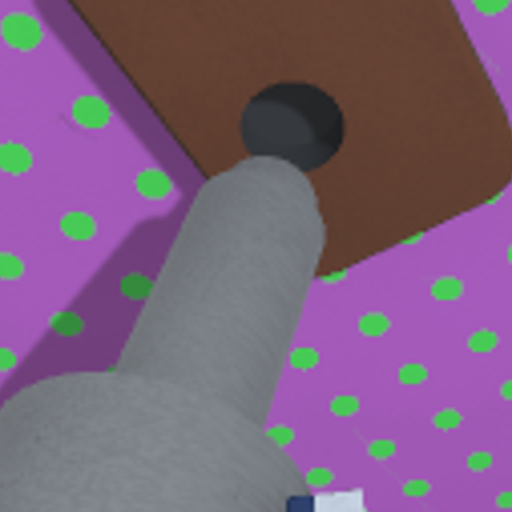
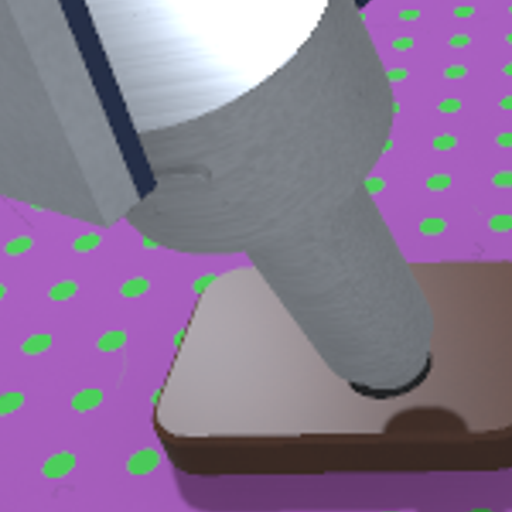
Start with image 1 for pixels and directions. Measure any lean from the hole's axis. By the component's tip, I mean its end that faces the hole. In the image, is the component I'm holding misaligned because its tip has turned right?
Yes
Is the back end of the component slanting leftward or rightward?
It slants leftward.
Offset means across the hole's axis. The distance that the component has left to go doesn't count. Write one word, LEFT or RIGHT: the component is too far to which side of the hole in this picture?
LEFT
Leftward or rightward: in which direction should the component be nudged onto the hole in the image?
Rightward
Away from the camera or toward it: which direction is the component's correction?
Toward the camera.
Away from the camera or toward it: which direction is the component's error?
Away from the camera.
